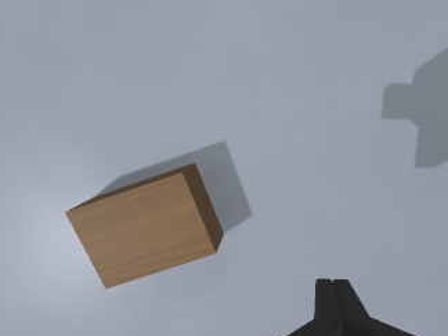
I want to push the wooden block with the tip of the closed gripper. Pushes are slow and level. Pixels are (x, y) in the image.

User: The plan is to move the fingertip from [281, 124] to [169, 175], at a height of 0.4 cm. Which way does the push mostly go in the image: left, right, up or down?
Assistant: left

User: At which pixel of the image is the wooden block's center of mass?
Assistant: [151, 223]

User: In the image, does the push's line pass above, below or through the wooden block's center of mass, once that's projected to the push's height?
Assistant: Above it

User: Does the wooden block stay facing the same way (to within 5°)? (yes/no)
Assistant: no
